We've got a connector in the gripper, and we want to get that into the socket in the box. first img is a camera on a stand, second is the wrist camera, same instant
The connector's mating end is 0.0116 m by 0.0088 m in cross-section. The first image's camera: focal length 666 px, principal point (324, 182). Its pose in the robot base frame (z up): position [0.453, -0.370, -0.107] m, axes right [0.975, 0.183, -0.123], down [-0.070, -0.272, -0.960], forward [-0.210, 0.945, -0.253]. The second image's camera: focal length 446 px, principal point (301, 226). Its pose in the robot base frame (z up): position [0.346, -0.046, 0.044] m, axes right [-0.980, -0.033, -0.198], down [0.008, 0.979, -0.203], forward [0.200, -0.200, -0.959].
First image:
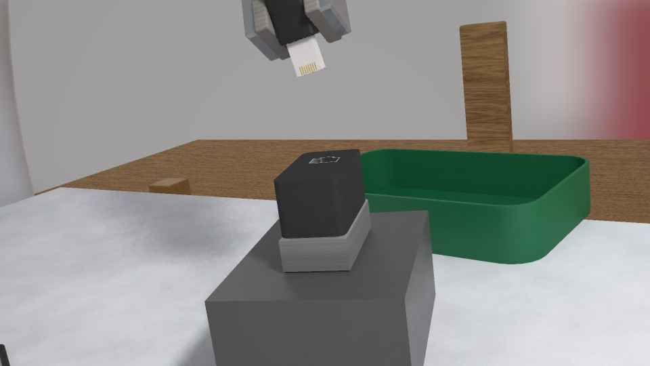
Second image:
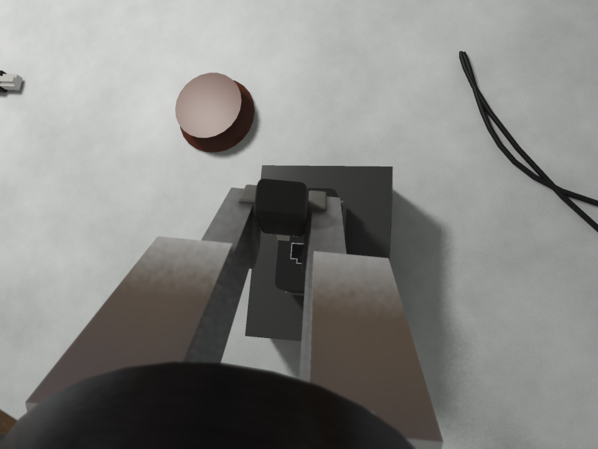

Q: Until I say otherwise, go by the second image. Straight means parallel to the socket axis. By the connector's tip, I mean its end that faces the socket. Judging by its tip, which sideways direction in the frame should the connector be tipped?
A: Right
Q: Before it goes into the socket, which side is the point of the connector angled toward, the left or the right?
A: It's angled toward the left.
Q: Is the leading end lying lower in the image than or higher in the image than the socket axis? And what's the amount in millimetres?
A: Higher, 3.9 mm
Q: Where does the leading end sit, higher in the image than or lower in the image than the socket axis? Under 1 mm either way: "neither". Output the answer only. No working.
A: Higher
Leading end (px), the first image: (311, 72)
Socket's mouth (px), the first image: (324, 160)
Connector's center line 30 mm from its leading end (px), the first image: (288, 5)
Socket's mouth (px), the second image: (303, 251)
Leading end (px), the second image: (284, 227)
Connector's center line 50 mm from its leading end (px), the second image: (281, 198)
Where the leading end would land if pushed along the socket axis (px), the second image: (303, 243)
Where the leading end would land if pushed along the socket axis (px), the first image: (323, 162)
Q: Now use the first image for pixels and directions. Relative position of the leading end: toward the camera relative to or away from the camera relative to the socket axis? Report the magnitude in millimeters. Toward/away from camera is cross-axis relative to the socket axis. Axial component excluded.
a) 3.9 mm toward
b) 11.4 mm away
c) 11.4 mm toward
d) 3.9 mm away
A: a
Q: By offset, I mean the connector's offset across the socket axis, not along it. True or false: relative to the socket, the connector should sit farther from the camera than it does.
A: True
